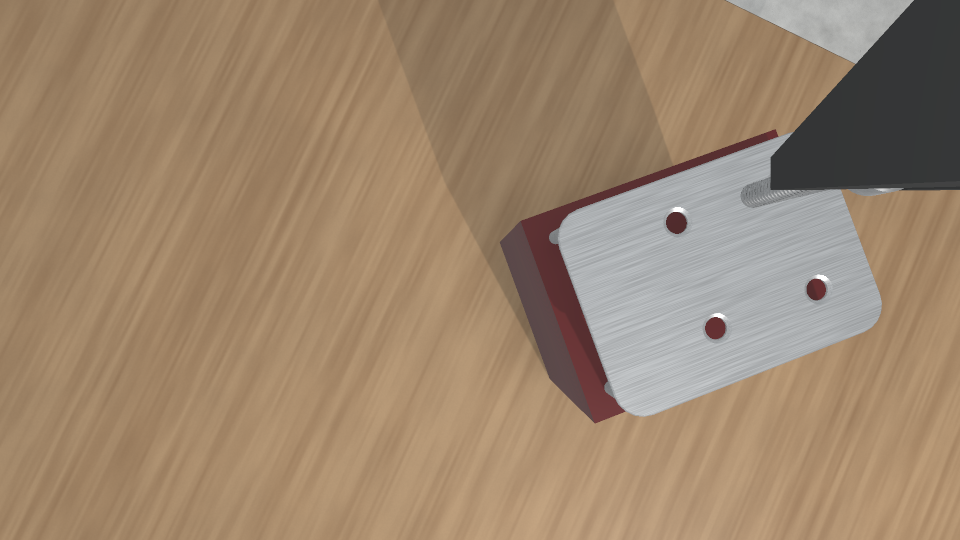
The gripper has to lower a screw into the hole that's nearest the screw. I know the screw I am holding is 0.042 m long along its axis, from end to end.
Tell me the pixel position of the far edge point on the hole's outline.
(688, 219)
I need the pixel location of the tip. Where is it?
(752, 196)
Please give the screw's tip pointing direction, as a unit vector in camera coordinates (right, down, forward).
[0.00, 0.01, 1.00]
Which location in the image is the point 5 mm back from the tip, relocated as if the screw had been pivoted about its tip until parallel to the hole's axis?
(764, 192)
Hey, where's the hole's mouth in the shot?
(677, 222)
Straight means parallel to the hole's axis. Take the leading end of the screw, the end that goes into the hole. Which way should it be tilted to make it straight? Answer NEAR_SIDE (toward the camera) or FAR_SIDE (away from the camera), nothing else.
NEAR_SIDE
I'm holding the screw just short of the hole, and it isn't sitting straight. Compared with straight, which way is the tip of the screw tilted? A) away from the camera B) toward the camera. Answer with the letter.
A
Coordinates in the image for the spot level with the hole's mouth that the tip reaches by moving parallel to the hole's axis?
(677, 219)
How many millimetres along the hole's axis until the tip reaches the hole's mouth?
41.6 mm
